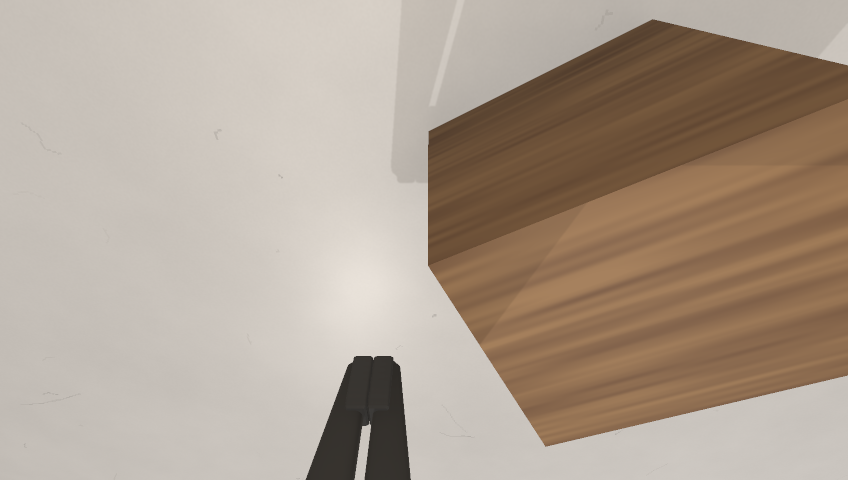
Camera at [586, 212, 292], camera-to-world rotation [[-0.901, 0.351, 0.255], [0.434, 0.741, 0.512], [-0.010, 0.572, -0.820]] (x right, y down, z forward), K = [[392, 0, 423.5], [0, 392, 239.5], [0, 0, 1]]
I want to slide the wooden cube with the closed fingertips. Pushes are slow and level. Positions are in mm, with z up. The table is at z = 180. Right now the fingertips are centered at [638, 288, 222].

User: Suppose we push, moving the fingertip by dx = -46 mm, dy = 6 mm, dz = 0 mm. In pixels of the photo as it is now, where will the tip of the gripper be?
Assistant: [542, 330]

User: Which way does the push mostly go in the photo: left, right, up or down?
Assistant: right

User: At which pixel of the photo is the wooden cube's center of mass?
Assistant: [599, 229]

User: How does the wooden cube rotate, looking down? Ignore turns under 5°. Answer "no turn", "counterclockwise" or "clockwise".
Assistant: counterclockwise

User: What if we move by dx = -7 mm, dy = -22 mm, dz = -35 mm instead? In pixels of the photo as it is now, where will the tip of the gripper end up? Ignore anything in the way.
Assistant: [370, 229]

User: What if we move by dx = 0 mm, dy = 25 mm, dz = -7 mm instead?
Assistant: [415, 390]
